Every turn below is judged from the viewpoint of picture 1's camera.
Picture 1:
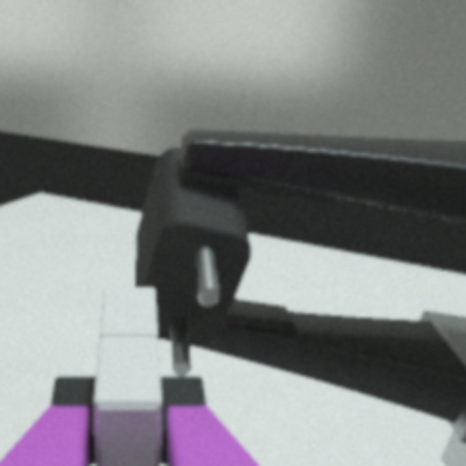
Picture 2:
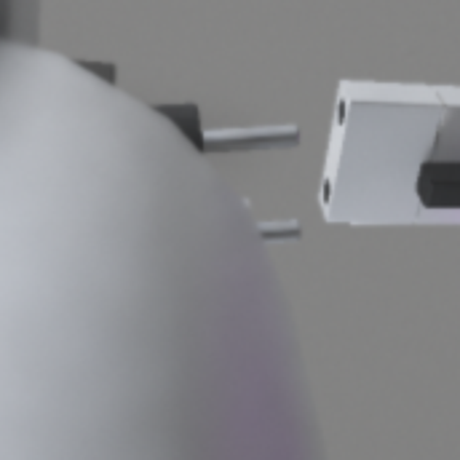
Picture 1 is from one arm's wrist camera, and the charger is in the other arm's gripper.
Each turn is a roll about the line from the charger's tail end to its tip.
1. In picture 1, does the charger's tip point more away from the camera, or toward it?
toward
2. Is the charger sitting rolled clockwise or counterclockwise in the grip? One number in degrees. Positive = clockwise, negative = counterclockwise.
5.0
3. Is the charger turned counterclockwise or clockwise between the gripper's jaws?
clockwise
